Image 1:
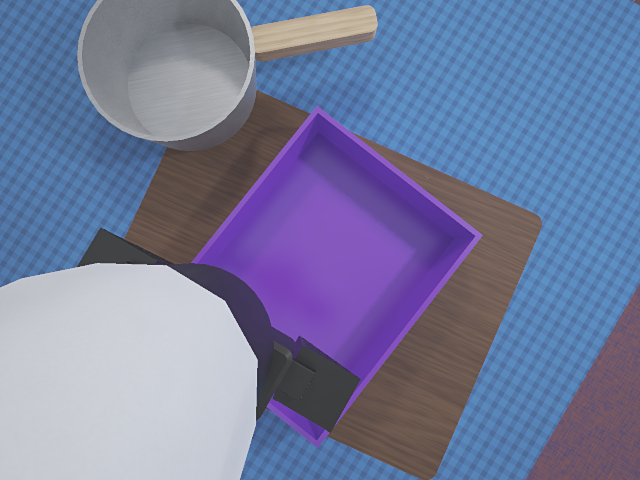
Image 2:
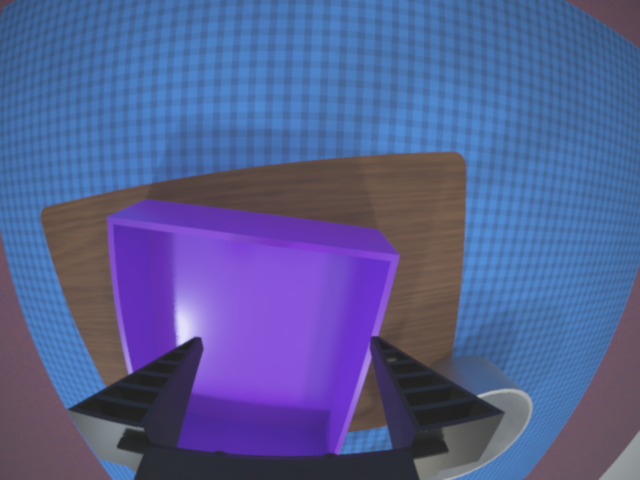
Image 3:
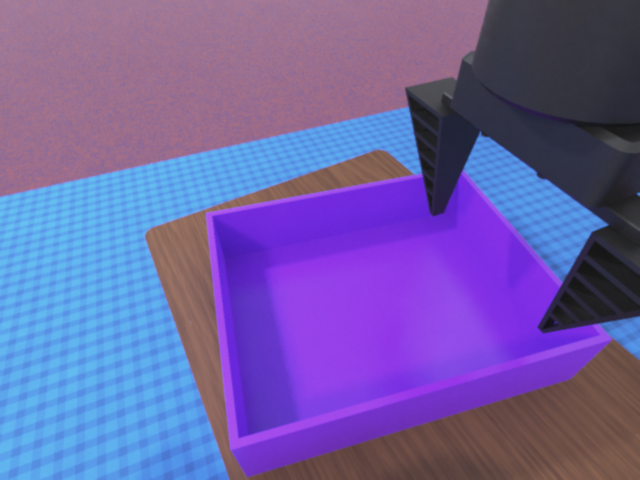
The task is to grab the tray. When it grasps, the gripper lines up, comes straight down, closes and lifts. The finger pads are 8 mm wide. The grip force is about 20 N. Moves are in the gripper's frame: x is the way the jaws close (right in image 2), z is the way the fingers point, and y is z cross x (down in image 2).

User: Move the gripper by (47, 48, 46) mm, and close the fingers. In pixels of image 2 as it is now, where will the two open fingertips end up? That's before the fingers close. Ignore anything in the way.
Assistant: (292, 359) and (413, 352)

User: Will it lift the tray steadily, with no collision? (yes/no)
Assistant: yes

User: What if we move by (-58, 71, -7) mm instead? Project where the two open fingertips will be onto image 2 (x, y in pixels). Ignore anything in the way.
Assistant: (143, 422) and (271, 435)

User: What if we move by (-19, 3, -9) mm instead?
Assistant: (167, 355) and (337, 359)
